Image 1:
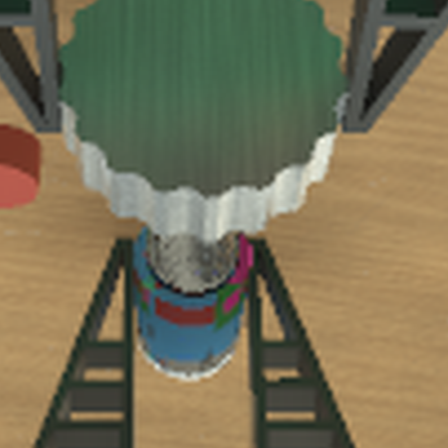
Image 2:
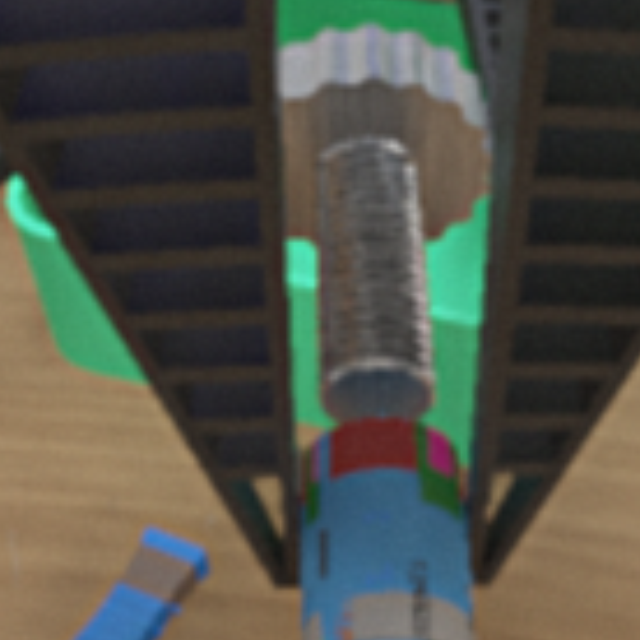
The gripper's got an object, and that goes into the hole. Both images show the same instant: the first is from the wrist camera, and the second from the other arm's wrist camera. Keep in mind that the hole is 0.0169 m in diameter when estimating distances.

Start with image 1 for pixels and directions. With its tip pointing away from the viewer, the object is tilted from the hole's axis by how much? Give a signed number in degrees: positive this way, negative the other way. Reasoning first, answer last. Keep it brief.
Tip at (192, 250)
50 mm back along its center line: (201, 95)
If it were straight, that would be at (200, 84)
The difference has a component of 10.9 px toward the viewer
At about 6.07 px/mm, that's 10.9 / 6.07 = 1.8 mm
Its back end leans asin(1.8 / 50) = 2° that way, so its tip points away from the viewer
Final answer: 2
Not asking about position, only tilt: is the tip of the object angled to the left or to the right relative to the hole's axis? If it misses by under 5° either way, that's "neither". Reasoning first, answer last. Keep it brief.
Tip at (192, 250)
50 mm back along its center line: (201, 95)
If it were straight, that would be at (200, 84)
The difference has a component of 1.8 px to the right
At about 7.37 px/mm, that's 1.8 / 7.37 = 0.2 mm
Its back end leans asin(0.2 / 50) = 0° that way
Final answer: neither
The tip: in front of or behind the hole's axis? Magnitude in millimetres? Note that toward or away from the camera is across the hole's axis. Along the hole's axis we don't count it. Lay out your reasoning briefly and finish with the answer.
Image 1: tip at (192, 250), hole at (192, 253)
Image 2: tip at (377, 401), hole at (380, 463)
Let g be the gap along the axis, d the offset away from image 1's camera, and s the offset to the right in image 1
s ≈ 0.0 mm
In image 1 it looks 0.6 mm out along the axis: 0.45 g + 0.89 d = 0.6
In image 2 it looks 8.3 mm out along the axis: 0.8 g - 0.59 d + 0.01 s = 8.3
Solving: g = 7.9 mm, d = -3.3 mm
Final answer: in front, 3.3 mm
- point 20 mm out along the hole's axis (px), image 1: (195, 199)
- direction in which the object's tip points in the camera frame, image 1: [0.03, 0.37, 0.93]
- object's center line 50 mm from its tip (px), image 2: (365, 148)
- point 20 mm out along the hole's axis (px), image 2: (374, 349)
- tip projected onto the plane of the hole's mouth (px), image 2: (379, 448)
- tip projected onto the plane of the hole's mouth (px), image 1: (191, 270)
